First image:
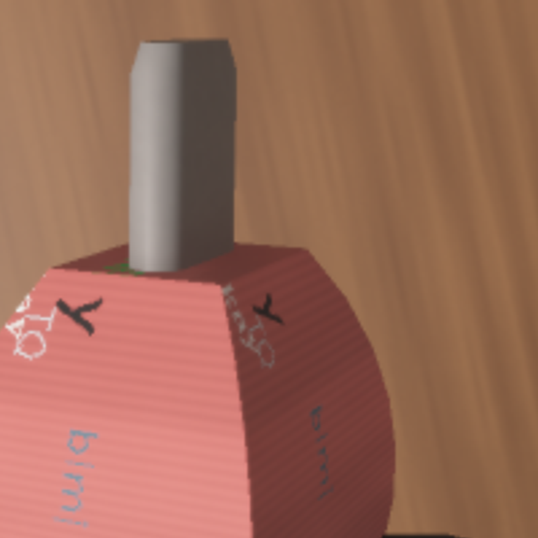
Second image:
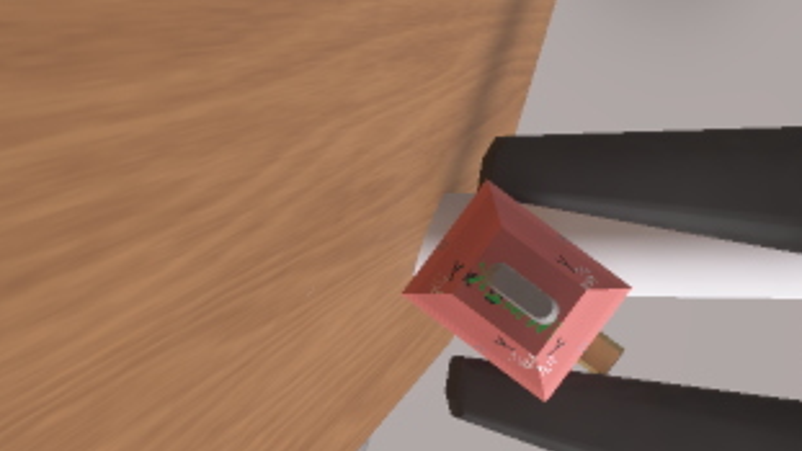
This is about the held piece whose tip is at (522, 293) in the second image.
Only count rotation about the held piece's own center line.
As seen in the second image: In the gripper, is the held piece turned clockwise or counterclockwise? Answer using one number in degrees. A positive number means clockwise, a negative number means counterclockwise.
28

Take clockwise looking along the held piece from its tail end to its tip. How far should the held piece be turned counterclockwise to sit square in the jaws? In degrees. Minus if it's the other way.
-28

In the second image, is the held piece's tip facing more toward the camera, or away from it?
Toward
